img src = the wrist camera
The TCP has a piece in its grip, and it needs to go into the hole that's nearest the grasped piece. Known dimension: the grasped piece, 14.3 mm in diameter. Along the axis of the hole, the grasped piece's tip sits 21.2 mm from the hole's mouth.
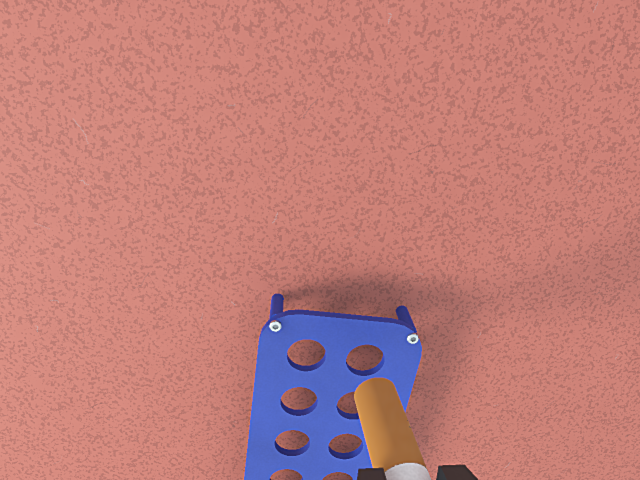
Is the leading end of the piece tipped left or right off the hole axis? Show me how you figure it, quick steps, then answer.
Leading end at (374,392)
20 mm back along its center line: (391,443)
If it were straight, that would be at (385,441)
The difference has a component of 4.9 px right
At about 3.39 px/mm, that's 4.9 / 3.39 = 1.4 mm
Its rear end leans asin(1.4 / 20) = 4° that way, so its leading end points left
So: Left
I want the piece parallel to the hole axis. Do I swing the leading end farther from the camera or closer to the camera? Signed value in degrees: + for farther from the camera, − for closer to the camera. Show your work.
If it were straight, the piece would be seen about 44° from end-on
It's seen about 48° from end-on
Its rear end leans 48 - 44 = 4° farther from the camera, so its leading end points closer to the camera
So: 4
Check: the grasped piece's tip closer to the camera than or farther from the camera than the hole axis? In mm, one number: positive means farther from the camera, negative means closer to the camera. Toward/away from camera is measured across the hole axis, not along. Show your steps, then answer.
Leading end at (374,392), hole at (365,360)
Gap along the axis ≈ 21.2 mm
Pushed straight in, it lands at (365,352)
Its miss has a component of 7.8 px closer to the camera
Scale that way ≈ 2.1 px/mm
Offset = 7.8 / 2.1 = 3.7 mm
So: -3.7
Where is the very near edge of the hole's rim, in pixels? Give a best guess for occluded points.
(361,345)
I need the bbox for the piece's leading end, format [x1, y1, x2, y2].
[353, 376, 395, 407]
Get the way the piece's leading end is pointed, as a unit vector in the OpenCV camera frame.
[-0.14, -0.44, 0.89]
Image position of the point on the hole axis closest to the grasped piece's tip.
(374,401)
